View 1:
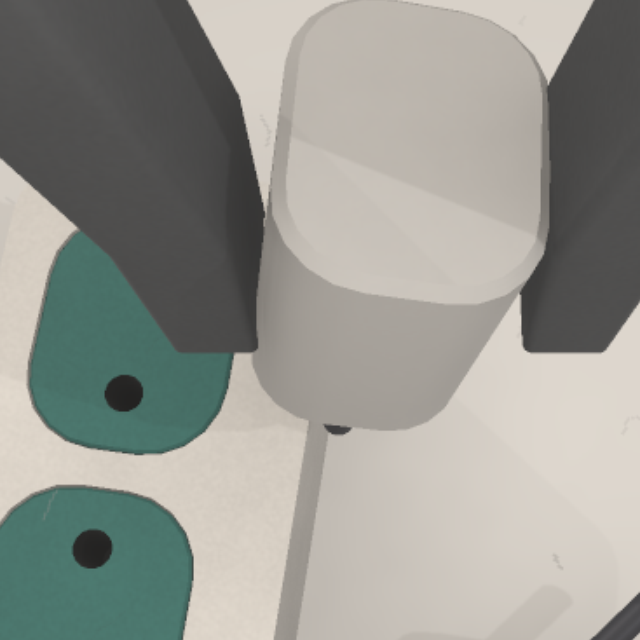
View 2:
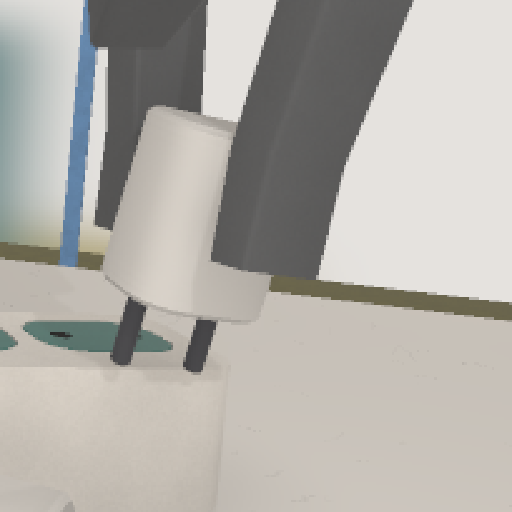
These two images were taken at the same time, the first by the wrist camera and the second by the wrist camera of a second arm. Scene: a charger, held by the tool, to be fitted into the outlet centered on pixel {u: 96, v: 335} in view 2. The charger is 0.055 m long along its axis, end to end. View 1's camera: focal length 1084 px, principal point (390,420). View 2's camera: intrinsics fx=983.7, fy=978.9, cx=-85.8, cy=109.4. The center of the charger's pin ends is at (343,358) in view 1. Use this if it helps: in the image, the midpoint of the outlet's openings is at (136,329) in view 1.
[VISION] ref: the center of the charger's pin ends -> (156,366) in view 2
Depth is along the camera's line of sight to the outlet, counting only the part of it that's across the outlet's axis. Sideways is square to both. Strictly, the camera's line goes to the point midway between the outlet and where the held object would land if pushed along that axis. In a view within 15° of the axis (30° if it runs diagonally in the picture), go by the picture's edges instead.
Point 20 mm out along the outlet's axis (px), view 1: (100,280)
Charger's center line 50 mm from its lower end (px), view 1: (408,167)
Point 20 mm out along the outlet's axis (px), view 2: (104,256)
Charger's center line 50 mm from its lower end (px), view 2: (222,150)
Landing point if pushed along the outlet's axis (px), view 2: (155,373)
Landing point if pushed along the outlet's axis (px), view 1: (343,361)
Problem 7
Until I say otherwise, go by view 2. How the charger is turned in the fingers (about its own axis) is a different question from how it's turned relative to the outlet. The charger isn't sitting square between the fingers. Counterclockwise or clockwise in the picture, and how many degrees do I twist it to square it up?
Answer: Counterclockwise, 4°
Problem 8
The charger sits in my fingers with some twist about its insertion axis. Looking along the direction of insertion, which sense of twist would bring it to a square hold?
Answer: Counterclockwise
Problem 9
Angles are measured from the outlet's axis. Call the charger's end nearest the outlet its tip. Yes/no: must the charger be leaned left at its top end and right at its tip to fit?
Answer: yes
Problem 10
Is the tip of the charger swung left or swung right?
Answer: It's swung left.
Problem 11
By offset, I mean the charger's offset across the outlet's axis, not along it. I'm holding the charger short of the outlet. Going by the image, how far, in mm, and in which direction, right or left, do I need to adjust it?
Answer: 14.2 mm, left
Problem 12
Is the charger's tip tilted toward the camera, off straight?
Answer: No.
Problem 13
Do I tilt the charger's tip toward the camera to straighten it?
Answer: Yes.
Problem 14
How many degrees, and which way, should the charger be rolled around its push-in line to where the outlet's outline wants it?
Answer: 4° clockwise.
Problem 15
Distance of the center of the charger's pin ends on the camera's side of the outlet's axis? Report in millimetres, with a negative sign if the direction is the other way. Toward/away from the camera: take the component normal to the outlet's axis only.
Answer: 26.6
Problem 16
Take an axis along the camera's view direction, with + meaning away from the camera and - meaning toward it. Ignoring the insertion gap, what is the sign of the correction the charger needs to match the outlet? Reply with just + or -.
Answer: +
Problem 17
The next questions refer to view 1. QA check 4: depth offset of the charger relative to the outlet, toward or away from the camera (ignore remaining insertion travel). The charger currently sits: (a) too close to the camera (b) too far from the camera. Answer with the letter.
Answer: a
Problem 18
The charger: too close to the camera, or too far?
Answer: Too close
